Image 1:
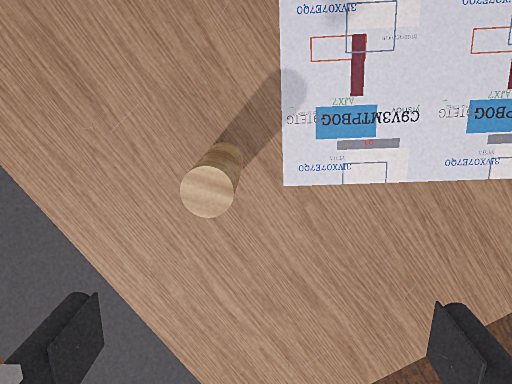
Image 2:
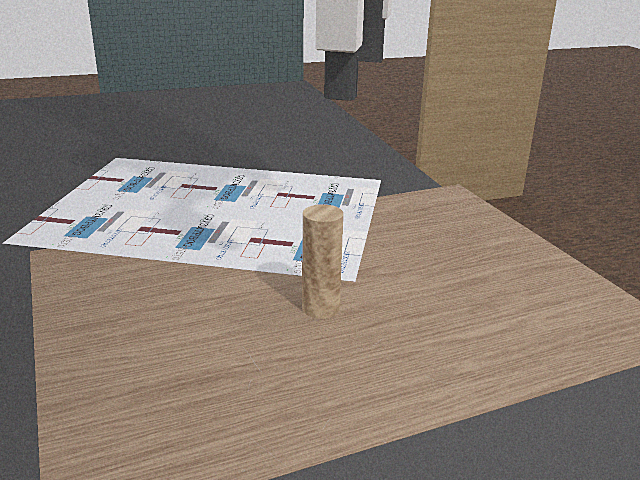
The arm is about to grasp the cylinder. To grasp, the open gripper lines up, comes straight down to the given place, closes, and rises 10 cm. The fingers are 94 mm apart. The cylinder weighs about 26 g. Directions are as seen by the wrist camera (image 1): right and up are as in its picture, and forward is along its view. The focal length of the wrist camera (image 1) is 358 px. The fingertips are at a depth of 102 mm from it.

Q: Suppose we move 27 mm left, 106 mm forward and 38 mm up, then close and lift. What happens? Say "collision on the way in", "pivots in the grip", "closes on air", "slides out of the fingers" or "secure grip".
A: secure grip

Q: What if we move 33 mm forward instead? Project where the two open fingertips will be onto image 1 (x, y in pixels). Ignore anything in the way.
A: [138, 288] and [387, 295]

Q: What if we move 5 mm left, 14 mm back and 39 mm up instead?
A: [56, 182] and [438, 189]

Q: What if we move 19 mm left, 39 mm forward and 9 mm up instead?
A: [95, 262] and [332, 268]
